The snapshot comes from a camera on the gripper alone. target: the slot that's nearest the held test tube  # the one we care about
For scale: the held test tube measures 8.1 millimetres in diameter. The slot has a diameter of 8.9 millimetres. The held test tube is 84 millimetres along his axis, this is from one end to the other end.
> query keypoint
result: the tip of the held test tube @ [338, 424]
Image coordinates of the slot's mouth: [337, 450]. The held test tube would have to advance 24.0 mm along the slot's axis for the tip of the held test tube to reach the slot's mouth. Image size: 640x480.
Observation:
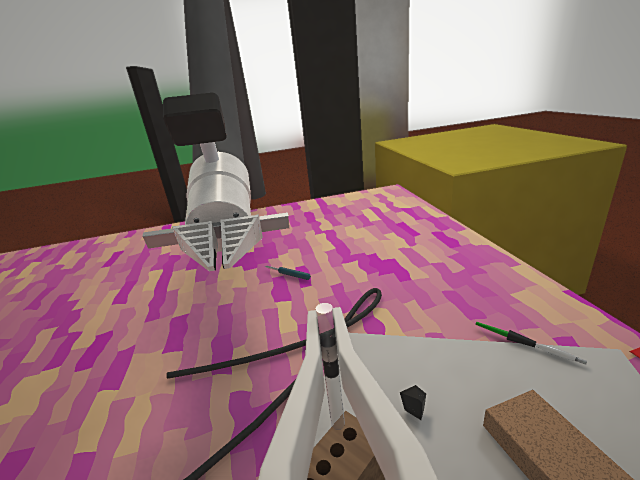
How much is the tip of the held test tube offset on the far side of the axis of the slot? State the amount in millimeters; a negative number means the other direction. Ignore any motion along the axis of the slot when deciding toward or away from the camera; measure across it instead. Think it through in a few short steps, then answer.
Leading end at [338, 424], slot at [337, 450]
Gap along the axis ≈ 24.0 mm
Pushed straight in, it lands at [341, 450]
Its miss has a component of 0.6 px nearer to the camera
Scale that way ≈ 1.62 px/mm
Offset = 0.6 / 1.62 = 0.4 mm
So: -0.4
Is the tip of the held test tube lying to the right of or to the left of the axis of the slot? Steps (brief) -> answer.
Leading end at [338, 424], slot at [337, 450]
Gap along the axis ≈ 24.0 mm
Pushed straight in, it lands at [341, 450]
Its miss has a component of 4.0 px to the right
Scale that way ≈ 1.63 px/mm
Offset = 4.0 / 1.63 = 2.5 mm
So: Right
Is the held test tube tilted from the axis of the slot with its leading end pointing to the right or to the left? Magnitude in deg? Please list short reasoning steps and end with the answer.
Leading end at [338, 424]
50 mm back along its center line: [330, 360]
If it were straight, that would be at [330, 360]
The difference has a component of 0.0 px to the right
At about 1.93 px/mm, that's 0.0 / 1.93 = 0.0 mm
Its back end leans asin(0.0 / 50) = 0° that way
So: 0°
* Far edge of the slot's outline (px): [336, 443]
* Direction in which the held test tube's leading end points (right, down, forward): [0.10, 0.89, 0.44]
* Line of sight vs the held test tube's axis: 36°
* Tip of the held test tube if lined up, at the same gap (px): [333, 424]
